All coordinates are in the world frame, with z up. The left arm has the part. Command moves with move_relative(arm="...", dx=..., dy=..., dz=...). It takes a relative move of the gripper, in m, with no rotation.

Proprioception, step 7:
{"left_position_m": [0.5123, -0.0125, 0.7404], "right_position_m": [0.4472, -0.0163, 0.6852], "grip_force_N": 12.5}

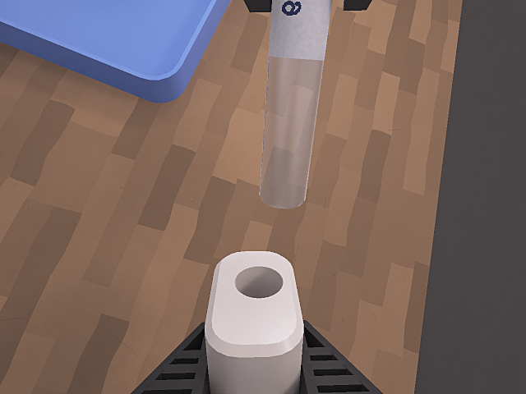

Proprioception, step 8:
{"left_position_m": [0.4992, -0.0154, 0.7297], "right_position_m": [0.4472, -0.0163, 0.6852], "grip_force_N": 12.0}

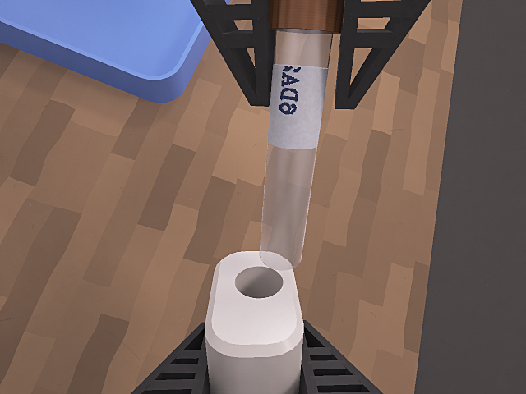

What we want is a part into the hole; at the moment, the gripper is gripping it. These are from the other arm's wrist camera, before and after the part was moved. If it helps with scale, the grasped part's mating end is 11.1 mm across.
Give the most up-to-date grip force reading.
12.0 N
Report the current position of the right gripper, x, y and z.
[0.4472, -0.0163, 0.6852]
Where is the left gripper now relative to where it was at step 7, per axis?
[-0.0131, -0.0029, -0.0107]
